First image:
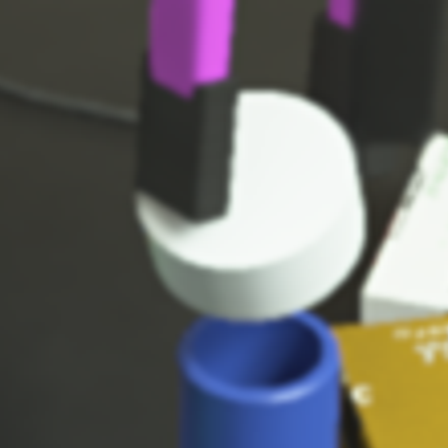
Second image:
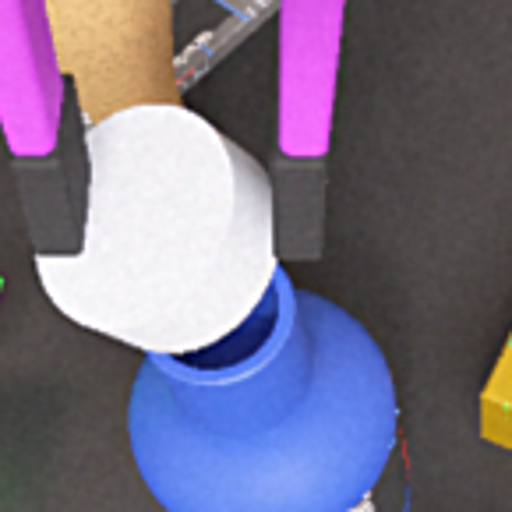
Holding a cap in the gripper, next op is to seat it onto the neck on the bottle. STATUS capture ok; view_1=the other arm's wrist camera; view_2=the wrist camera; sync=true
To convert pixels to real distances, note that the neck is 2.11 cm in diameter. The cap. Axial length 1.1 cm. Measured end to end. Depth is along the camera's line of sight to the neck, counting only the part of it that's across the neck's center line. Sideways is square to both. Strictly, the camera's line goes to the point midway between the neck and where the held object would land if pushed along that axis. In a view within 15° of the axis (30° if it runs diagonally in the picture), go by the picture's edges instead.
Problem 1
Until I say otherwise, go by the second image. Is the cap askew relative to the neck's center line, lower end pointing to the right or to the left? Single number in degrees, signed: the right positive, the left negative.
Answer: 21
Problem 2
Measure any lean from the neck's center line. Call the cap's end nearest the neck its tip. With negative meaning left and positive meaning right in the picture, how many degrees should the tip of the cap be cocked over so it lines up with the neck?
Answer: -21°
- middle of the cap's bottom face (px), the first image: (257, 233)
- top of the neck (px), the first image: (258, 348)
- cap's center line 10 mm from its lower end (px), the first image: (245, 185)
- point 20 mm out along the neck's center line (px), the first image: (259, 221)
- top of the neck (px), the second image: (215, 310)
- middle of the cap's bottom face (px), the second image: (183, 244)
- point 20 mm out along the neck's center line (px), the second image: (181, 237)
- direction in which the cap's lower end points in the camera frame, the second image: [0.50, 0.23, 0.83]
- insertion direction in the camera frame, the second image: [0.20, 0.41, 0.89]
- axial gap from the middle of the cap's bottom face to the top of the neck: 1.8 cm
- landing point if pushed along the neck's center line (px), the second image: (213, 310)
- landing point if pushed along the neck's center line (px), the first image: (257, 349)
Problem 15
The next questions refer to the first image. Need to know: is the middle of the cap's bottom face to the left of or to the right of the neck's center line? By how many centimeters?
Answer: 0.0 cm
